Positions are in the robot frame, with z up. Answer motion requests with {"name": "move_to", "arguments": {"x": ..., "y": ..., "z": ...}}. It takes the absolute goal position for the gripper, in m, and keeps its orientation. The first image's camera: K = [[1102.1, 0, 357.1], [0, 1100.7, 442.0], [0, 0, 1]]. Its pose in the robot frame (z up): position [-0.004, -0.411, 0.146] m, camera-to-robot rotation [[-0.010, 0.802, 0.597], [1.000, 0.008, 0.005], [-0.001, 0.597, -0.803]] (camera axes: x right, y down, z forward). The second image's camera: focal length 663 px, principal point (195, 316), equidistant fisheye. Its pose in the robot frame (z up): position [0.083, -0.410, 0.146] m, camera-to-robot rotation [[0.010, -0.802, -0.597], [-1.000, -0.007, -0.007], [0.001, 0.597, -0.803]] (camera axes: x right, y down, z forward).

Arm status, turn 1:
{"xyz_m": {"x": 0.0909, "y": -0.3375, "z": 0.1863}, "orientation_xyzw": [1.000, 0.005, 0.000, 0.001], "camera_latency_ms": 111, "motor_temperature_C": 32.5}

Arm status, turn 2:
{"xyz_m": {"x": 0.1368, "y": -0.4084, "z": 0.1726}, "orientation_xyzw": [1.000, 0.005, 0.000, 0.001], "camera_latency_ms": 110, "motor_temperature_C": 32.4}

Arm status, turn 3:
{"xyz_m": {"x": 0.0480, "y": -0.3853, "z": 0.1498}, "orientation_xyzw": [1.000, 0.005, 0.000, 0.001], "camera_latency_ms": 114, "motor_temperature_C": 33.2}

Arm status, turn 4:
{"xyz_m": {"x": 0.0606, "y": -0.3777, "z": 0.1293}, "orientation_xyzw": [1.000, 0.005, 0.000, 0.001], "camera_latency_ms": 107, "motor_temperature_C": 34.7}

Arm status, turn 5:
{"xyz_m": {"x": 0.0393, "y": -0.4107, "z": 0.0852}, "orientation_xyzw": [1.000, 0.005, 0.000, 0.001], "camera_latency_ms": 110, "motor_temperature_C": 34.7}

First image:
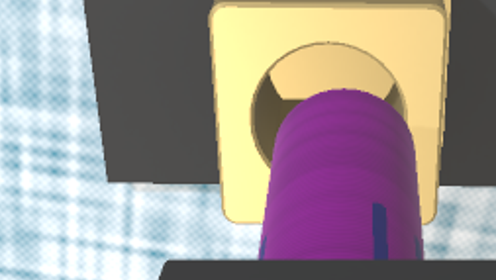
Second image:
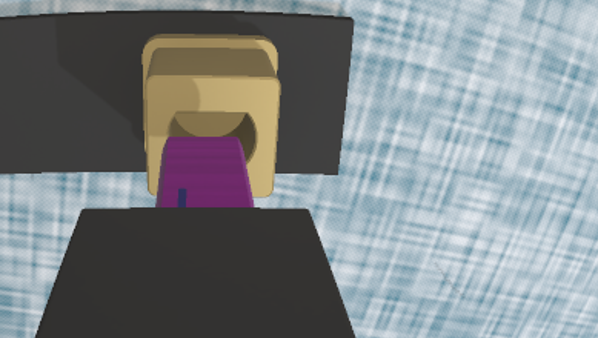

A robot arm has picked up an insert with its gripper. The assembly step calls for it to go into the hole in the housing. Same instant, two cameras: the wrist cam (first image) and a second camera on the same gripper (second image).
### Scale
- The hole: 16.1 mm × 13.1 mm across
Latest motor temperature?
34.7 C
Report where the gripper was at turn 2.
{"x": 0.1368, "y": -0.4084, "z": 0.1726}
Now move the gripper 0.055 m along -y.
{"name": "move_to", "arguments": {"x": 0.0393, "y": -0.4657, "z": 0.0852}}
